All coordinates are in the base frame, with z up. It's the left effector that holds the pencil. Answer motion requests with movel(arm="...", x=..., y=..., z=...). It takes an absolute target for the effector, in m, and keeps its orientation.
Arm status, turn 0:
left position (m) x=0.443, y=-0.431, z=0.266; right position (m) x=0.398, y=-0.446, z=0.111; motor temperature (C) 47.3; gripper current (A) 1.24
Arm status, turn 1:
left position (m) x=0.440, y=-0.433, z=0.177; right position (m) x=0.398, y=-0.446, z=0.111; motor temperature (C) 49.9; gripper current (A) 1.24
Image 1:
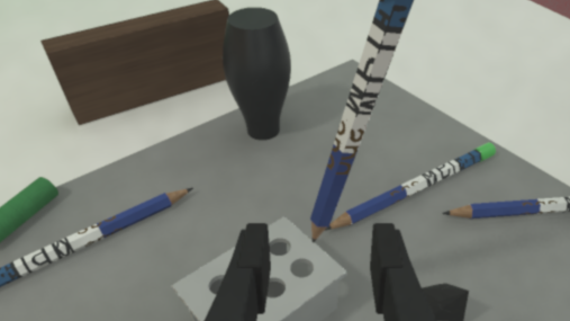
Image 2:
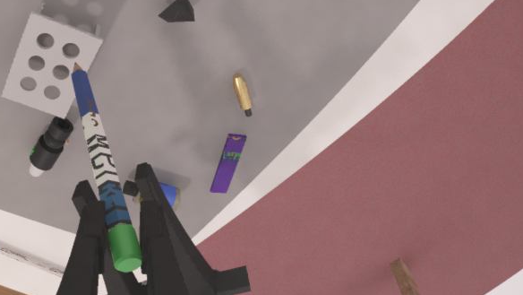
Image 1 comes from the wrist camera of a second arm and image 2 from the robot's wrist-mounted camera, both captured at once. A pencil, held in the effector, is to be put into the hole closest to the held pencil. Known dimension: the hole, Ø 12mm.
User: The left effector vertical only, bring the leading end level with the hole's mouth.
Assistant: movel(arm="left", x=0.440, y=-0.433, z=0.156)
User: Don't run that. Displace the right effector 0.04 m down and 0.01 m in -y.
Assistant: movel(arm="right", x=0.398, y=-0.456, z=0.071)
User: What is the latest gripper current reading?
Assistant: 1.24 A
